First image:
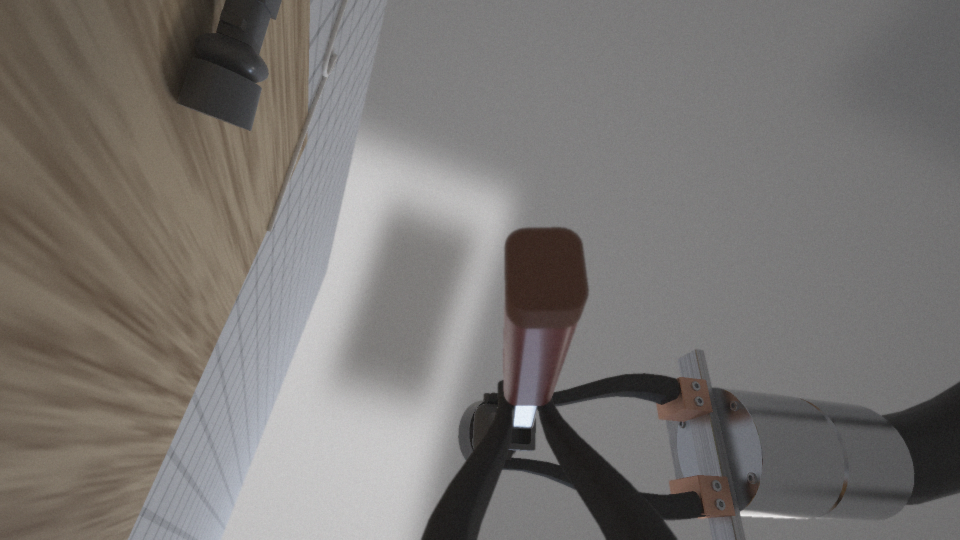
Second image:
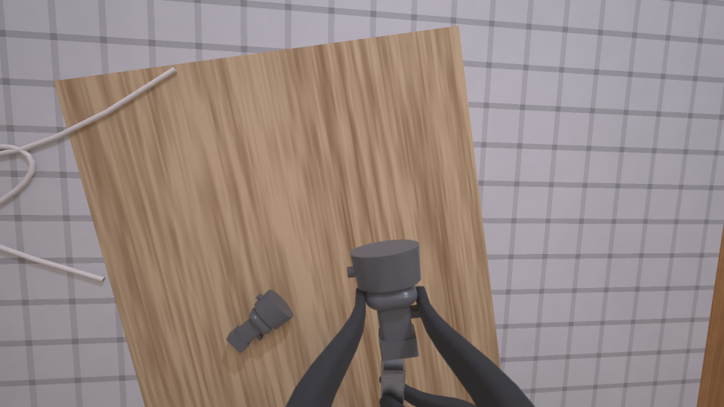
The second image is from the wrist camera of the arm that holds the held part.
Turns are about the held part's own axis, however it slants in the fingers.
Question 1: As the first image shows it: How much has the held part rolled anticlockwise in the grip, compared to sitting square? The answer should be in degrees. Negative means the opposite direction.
1
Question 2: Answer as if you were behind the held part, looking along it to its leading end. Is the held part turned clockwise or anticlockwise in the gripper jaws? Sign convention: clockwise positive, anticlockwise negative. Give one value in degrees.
1
